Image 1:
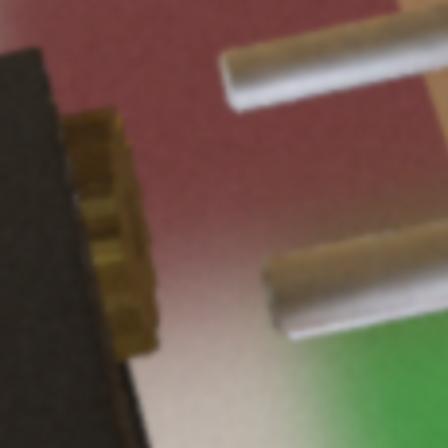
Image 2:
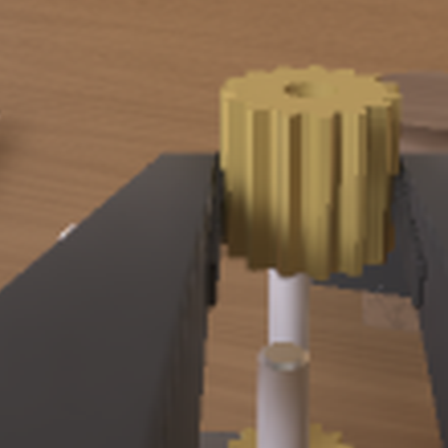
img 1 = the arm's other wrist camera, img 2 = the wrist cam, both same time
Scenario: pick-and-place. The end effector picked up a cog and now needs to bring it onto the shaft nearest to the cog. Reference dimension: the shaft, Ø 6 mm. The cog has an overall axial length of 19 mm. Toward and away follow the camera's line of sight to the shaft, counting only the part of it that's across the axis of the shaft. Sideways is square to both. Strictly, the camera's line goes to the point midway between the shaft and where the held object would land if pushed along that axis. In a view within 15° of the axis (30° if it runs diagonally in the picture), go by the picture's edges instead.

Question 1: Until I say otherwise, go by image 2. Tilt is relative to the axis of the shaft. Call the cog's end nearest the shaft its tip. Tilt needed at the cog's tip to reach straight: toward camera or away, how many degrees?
Away, 2°
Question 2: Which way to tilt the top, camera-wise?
Toward the camera.
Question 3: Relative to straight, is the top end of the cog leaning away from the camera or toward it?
It leans 2 degrees away from the camera.
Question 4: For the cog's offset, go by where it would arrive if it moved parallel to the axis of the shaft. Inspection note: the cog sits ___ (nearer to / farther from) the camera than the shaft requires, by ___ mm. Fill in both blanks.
Farther from, 8.5 mm
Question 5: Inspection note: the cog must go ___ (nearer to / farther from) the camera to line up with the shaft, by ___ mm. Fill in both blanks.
Nearer to, 8.5 mm
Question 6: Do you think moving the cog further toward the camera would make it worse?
No
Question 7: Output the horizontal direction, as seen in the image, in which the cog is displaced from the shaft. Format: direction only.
right
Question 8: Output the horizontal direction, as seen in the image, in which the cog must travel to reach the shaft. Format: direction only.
left
